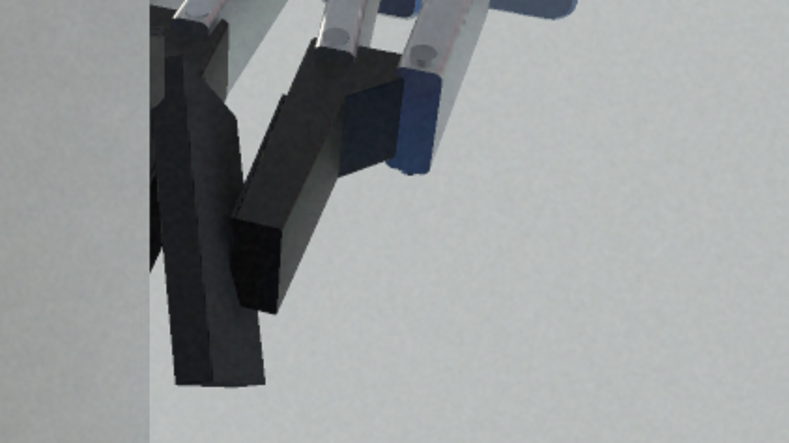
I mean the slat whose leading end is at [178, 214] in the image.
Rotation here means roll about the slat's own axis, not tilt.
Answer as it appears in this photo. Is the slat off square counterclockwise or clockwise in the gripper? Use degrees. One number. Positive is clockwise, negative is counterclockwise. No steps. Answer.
-20
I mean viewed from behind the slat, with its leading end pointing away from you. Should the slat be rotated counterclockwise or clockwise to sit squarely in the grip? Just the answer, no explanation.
counterclockwise
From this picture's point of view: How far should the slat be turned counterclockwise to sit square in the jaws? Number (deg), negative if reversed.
-20
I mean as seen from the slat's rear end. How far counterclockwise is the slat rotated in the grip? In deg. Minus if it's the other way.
-20
